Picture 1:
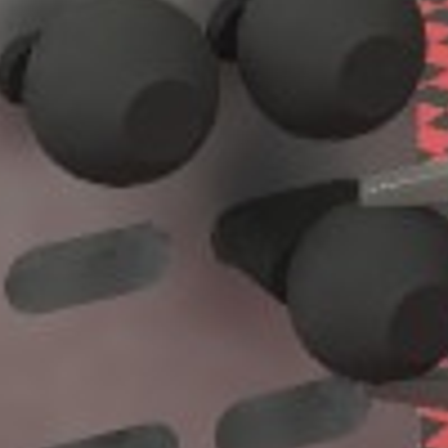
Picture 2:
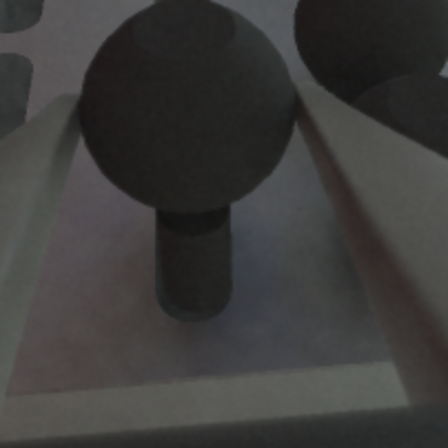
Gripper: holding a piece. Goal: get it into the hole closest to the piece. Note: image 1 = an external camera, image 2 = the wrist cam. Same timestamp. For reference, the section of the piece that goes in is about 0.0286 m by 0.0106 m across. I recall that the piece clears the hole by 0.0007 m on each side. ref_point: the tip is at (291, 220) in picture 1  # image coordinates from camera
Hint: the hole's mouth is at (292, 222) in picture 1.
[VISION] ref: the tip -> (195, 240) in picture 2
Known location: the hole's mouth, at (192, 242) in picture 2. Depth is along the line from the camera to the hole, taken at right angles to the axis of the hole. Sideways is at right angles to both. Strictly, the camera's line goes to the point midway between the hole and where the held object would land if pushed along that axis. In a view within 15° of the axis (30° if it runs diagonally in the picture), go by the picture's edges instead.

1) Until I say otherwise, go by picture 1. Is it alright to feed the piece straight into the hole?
Yes. It's lined up and straight, so push it straight in.
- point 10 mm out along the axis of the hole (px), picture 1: (320, 244)
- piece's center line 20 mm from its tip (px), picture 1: (350, 265)
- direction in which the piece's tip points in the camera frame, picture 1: [-0.49, -0.37, 0.79]
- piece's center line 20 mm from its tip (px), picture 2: (191, 156)
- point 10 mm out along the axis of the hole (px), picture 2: (189, 202)
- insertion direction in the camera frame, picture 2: [-0.02, 0.77, 0.64]
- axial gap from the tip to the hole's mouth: 0.2 mm
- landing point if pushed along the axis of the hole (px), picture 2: (195, 241)
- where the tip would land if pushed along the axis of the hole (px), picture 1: (291, 219)
